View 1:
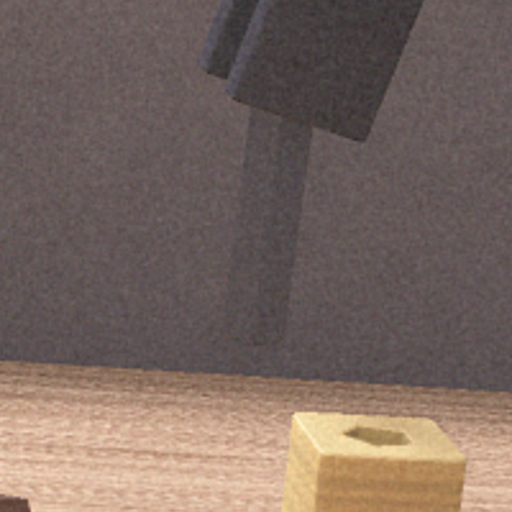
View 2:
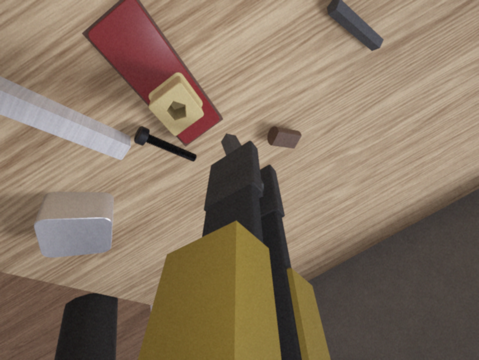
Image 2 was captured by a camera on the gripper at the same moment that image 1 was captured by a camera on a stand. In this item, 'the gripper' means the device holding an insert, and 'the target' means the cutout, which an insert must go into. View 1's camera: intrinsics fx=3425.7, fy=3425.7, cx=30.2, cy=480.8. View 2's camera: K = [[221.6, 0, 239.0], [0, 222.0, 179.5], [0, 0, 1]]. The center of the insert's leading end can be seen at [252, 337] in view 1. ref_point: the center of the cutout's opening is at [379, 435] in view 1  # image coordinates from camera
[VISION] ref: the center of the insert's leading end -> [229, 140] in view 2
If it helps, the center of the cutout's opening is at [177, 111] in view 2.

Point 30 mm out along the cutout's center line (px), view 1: [401, 267]
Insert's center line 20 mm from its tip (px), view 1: [266, 232]
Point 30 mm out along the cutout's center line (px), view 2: [178, 127]
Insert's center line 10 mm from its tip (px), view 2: [231, 145]
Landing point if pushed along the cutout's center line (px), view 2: [227, 136]
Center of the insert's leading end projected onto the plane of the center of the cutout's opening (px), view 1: [247, 374]

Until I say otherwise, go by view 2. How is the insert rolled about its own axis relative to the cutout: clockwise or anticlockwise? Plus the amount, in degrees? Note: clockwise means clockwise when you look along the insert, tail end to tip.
5° anticlockwise

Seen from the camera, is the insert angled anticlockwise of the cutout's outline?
Yes

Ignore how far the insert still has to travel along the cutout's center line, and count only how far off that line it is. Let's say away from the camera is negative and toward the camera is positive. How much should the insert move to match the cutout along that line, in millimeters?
+27.5 mm

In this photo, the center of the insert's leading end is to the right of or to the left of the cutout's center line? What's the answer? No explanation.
Right
